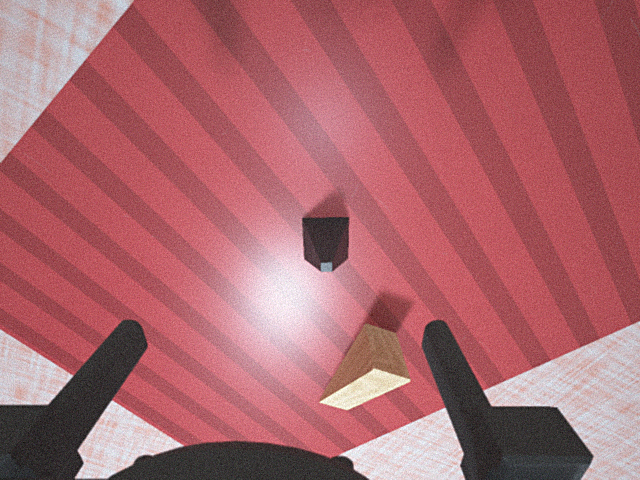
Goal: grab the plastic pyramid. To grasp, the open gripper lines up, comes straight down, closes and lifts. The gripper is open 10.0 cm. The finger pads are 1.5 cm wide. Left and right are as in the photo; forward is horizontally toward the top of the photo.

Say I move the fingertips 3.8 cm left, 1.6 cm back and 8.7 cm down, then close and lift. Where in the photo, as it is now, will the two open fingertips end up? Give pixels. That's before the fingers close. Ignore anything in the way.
(163, 256) and (318, 256)

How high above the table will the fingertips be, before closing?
2.4 cm

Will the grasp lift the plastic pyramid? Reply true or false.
false
